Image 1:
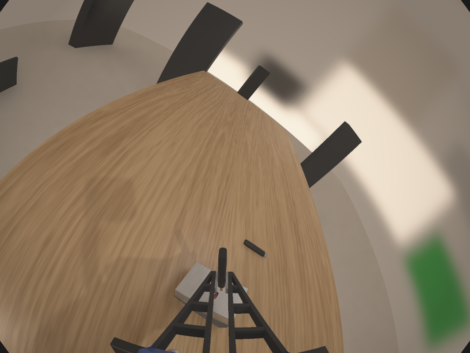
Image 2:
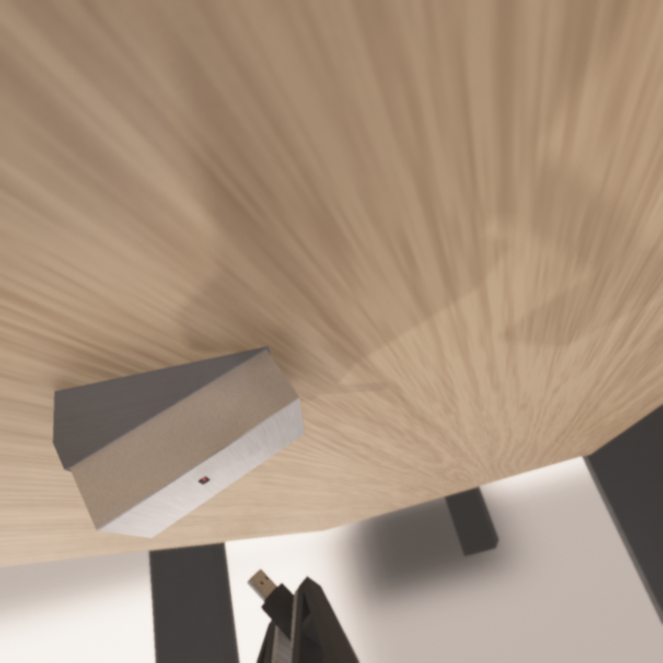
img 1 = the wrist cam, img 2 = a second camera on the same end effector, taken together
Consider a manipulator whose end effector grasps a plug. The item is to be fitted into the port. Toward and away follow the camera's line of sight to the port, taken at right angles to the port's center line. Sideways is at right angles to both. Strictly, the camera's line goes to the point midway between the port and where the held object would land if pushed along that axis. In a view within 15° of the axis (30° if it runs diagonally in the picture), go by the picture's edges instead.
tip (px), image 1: (221, 287)
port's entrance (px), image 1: (215, 295)
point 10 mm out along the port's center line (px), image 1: (217, 292)
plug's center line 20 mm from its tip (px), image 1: (221, 274)
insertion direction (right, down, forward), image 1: [-0.28, 0.83, 0.48]
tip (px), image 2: (253, 575)
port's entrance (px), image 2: (204, 480)
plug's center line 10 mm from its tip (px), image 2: (278, 602)
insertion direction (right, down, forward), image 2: [-0.57, -0.73, 0.37]
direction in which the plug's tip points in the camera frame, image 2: [-0.75, -0.60, 0.28]
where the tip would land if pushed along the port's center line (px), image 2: (200, 478)
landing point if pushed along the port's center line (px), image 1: (214, 298)

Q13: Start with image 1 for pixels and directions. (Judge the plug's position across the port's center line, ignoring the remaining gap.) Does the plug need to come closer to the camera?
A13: No.

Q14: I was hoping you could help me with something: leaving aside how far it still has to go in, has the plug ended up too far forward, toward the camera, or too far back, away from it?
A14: forward

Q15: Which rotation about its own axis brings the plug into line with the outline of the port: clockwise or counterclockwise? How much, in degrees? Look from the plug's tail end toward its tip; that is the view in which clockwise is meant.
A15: Can't tell exactly from this view: probably between 40.0 degrees clockwise and 6.0 degrees clockwise. I'd look again from closer, or from another side.

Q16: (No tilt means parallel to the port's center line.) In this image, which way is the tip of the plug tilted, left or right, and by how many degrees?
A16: Right, 13.4 degrees

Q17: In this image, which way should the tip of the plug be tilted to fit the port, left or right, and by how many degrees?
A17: Left, 13.4 degrees

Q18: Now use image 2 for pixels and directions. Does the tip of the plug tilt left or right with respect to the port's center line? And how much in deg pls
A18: 13.4 degrees left

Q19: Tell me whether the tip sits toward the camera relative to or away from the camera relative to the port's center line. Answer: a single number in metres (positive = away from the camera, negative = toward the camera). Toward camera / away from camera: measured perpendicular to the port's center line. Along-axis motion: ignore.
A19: -0.0040

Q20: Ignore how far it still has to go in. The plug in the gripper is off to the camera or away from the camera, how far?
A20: To the camera, 4.0 mm.
